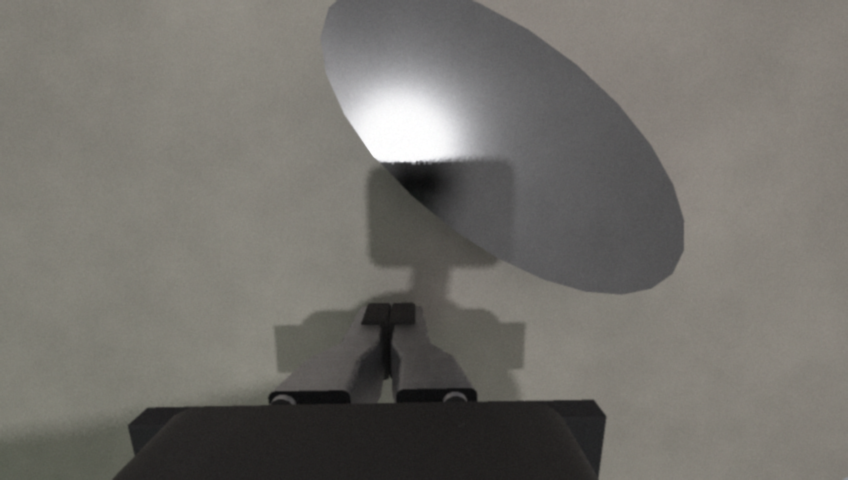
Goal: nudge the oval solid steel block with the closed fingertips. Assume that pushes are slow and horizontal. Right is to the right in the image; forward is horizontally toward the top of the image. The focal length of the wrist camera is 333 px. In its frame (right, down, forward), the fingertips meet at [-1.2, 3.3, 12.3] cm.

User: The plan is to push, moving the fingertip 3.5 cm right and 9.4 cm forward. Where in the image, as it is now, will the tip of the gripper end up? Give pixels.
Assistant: [496, 55]

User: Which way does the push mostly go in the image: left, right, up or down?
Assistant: up

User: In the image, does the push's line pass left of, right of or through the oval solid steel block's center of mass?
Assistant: Left of it

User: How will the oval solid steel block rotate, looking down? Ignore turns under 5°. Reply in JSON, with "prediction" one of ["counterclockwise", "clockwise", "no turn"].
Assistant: {"prediction": "clockwise"}
